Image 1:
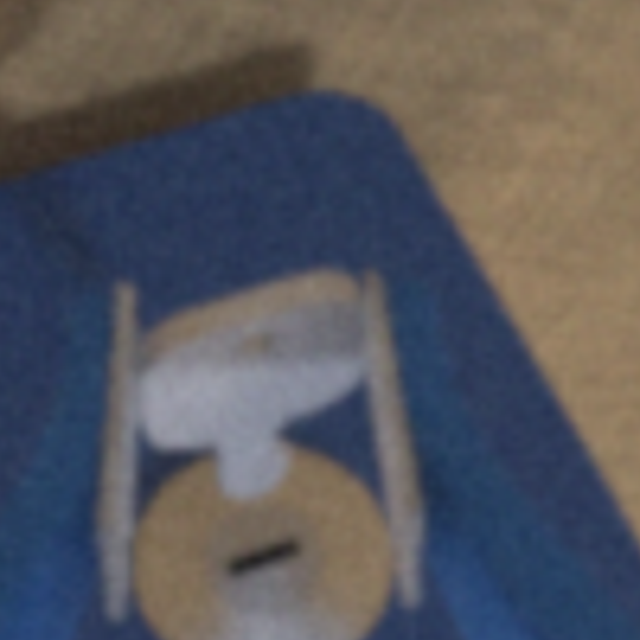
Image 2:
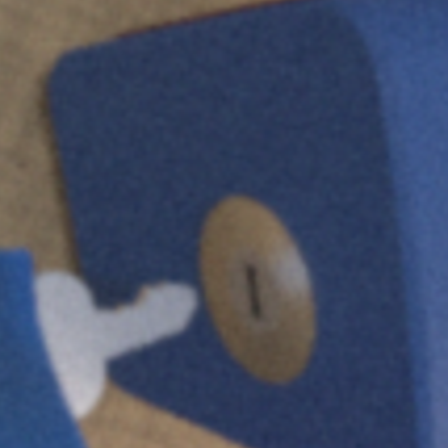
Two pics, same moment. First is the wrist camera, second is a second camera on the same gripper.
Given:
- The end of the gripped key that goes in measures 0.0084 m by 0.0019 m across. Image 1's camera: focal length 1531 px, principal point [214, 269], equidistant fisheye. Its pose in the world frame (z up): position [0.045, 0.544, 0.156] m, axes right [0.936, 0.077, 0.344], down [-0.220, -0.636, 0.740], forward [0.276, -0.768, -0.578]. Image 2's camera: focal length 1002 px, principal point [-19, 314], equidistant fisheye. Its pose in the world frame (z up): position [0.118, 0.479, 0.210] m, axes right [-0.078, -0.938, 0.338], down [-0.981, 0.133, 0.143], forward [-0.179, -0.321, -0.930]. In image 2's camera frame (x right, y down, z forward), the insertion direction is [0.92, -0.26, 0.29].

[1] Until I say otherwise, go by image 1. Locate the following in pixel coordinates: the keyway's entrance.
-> [262, 557]
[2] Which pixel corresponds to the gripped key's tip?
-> [256, 487]
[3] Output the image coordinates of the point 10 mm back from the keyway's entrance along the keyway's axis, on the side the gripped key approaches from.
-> [261, 518]
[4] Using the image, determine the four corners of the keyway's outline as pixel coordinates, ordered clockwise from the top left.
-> [223, 561], [294, 536], [302, 553], [230, 579]
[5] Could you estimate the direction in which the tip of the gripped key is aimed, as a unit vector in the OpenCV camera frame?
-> [0.04, 0.52, 0.86]
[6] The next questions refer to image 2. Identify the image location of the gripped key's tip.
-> [190, 295]
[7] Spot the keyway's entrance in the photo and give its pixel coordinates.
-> [253, 291]
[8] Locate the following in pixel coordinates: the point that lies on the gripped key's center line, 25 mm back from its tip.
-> [56, 346]
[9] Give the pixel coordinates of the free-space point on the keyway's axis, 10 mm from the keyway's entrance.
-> [201, 307]
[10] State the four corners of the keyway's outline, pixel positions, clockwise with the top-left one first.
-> [245, 263], [254, 265], [261, 319], [253, 317]
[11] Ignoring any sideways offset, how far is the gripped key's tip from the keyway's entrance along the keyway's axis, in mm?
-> 9.0 mm
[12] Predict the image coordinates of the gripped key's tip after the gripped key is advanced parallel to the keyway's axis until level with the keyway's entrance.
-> [237, 281]
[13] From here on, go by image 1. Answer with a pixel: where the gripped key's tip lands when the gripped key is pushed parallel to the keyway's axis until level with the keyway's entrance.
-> [258, 524]
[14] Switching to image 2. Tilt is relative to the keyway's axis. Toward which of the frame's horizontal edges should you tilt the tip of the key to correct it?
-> Toward the bottom edge
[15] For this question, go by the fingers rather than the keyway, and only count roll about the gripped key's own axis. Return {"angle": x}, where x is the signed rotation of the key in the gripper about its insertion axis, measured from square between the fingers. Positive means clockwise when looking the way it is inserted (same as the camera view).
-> {"angle": -16.9}
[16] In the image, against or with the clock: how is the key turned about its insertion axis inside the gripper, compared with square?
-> against the clock
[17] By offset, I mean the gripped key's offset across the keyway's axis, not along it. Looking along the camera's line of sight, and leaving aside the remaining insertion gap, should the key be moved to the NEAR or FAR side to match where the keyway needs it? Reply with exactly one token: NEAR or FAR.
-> NEAR
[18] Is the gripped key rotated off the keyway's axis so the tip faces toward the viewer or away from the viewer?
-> away
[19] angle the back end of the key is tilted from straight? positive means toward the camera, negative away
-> +5.0°
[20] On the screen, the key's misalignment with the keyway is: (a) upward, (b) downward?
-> (a) upward
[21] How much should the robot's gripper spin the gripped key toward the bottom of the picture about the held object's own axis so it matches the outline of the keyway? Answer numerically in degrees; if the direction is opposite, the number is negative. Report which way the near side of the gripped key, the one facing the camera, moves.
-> -1.8
